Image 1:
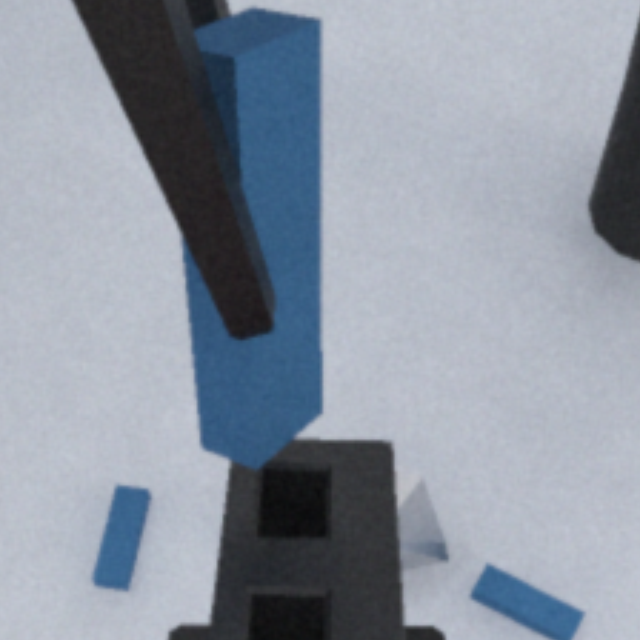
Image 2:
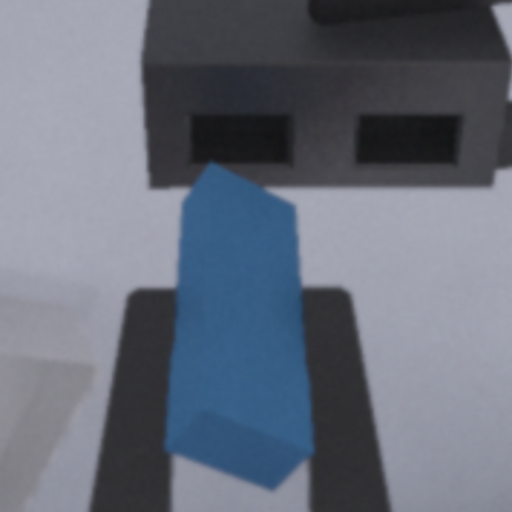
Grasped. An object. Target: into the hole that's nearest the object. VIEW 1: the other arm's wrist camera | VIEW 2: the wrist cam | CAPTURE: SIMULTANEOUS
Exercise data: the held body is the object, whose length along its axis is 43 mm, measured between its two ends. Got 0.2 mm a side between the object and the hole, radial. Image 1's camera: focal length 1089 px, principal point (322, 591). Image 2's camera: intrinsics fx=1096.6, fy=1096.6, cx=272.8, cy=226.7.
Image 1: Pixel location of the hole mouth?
(292, 498)

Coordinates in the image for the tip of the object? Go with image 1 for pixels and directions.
(263, 430)

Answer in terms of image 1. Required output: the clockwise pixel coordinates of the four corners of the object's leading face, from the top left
(201, 448), (268, 394), (322, 413), (256, 470)

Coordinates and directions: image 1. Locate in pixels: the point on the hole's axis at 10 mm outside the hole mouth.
(293, 429)

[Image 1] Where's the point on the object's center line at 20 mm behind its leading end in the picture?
(255, 268)

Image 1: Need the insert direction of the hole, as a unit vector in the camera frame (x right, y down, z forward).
[-0.02, 0.74, 0.67]

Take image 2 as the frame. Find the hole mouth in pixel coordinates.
(239, 142)

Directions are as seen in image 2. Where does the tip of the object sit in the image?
(239, 203)

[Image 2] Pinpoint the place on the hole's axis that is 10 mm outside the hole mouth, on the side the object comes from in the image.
(240, 183)

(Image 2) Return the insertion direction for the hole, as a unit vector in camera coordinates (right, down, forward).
[-0.03, -0.61, 0.79]

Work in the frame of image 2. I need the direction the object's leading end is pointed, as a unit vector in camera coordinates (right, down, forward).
[-0.03, -0.63, 0.78]

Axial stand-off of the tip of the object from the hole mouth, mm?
10 mm

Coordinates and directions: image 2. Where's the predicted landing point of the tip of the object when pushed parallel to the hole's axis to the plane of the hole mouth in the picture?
(238, 163)

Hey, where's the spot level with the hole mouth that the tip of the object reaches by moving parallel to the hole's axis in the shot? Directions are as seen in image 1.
(264, 497)

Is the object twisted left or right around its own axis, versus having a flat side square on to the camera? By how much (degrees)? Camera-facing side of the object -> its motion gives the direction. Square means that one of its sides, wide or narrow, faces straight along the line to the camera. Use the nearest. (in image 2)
31.8 degrees right

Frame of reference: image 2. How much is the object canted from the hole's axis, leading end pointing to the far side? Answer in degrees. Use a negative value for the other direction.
-1.3

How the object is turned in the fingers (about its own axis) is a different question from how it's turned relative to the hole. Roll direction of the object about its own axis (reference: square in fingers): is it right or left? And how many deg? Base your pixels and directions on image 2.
31.8 degrees right

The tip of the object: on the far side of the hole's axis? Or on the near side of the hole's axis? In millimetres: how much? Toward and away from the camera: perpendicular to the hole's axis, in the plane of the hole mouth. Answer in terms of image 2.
3 mm to the far side

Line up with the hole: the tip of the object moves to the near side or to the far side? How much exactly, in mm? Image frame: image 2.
3 mm to the near side

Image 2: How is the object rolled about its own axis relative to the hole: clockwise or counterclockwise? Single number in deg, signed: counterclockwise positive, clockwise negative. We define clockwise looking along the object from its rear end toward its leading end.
-31.9

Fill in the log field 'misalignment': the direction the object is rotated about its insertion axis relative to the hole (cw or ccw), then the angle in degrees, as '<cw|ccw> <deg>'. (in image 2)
cw 31.9
